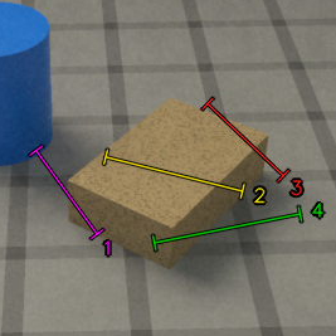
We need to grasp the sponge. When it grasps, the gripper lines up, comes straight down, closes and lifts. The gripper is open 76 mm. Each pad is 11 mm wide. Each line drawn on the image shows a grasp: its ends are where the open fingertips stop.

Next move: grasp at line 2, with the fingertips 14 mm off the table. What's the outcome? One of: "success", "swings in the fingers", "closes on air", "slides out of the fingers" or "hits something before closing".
success
